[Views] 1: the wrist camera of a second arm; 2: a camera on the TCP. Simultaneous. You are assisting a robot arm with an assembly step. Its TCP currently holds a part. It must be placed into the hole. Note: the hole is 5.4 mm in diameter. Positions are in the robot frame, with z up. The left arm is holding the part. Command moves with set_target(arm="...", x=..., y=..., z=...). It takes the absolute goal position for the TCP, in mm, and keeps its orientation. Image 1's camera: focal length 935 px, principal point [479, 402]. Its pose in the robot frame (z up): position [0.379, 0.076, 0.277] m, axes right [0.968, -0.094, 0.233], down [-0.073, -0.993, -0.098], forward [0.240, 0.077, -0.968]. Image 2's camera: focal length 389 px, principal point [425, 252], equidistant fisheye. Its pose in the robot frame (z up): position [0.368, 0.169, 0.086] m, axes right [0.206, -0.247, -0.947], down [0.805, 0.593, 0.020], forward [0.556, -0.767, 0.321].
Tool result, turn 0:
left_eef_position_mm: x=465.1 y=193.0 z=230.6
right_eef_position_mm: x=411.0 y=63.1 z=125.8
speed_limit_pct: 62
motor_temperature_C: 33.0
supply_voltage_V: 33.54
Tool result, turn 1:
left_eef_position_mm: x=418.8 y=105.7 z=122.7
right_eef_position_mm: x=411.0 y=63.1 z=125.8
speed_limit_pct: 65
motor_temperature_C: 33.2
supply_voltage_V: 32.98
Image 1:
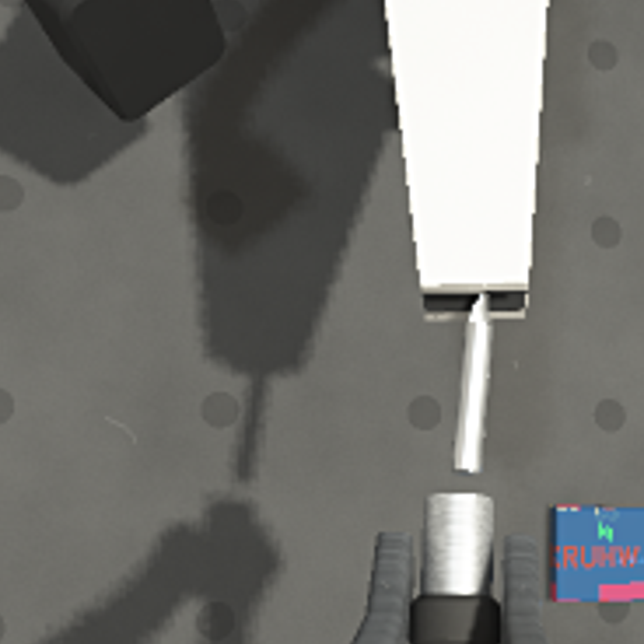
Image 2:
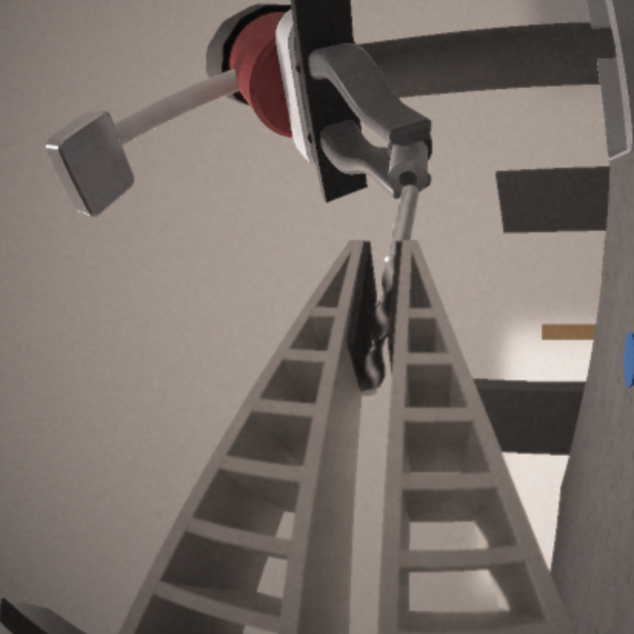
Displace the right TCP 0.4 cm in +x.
set_target(arm="right", x=415.0, y=63.1, z=125.8)
